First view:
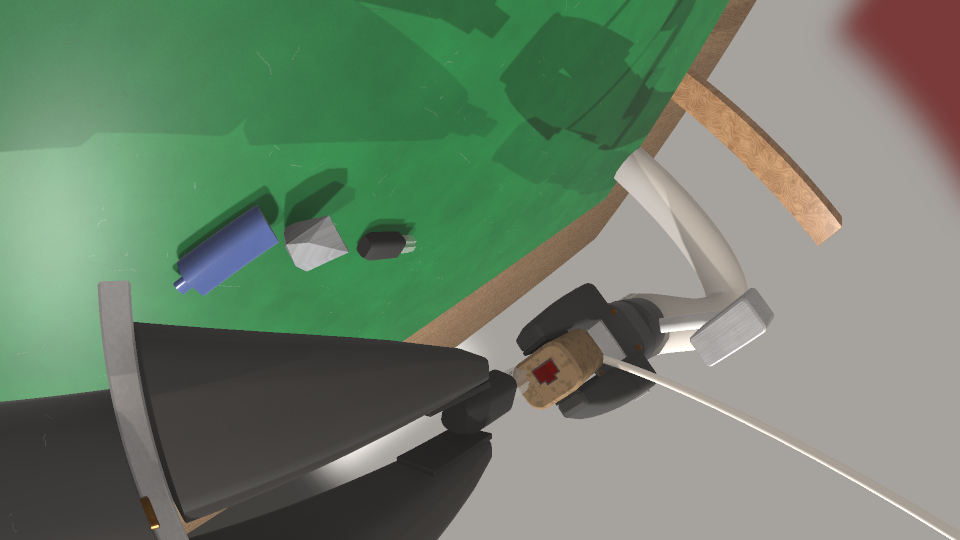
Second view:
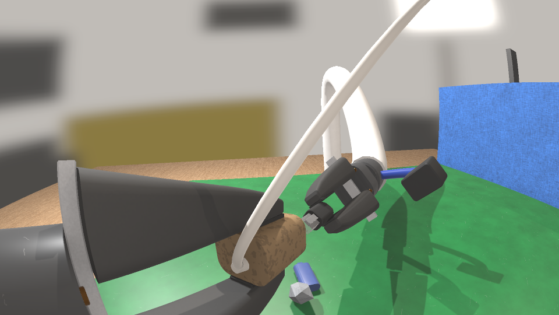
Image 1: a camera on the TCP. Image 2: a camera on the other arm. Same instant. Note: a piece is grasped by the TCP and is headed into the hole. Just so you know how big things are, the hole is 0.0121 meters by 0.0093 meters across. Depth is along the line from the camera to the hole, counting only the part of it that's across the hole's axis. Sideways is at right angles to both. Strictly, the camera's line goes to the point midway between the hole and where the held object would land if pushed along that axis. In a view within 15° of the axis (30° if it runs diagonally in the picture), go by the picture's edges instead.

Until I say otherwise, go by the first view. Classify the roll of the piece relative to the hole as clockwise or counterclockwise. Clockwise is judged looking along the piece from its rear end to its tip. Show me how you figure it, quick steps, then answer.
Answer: Across its tip, its midline runs from [509, 377] to [526, 384]
Matched to the hole, that would run from [512, 372] to [523, 389]
So it's rolled about 37° counterclockwise
Final answer: counterclockwise
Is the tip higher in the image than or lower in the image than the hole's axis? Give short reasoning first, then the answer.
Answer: Tip at [517, 380], hole at [545, 371]
Gap along the axis ≈ 26.1 mm
Pushed straight in, it lands at [541, 366]
Its miss has a component of 4.6 px toward the top of the picture
Scale that way ≈ 1.91 px/mm
Offset = 4.6 / 1.91 = 2.4 mm
Final answer: higher
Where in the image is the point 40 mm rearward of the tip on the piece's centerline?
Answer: [465, 410]
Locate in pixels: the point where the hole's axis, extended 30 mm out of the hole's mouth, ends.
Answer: [517, 389]
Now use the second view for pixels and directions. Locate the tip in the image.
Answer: [303, 226]
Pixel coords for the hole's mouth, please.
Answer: [285, 235]
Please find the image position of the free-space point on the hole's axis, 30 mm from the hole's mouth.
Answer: [306, 221]
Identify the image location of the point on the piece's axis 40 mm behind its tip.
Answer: [323, 211]
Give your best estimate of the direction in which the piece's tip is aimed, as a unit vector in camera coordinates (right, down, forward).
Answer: [-0.53, 0.07, -0.85]
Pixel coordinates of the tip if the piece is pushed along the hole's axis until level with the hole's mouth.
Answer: [285, 239]
